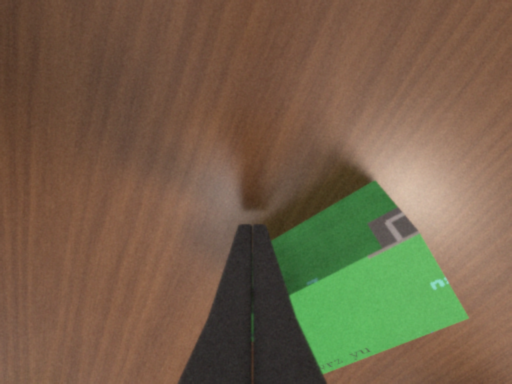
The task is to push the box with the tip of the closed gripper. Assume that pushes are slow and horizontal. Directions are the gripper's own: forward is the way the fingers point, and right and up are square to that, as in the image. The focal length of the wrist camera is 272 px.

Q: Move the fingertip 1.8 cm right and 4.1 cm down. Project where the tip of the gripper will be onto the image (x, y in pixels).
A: (288, 298)

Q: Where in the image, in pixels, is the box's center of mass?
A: (337, 286)

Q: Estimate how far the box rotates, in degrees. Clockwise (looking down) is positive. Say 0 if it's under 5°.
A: -39
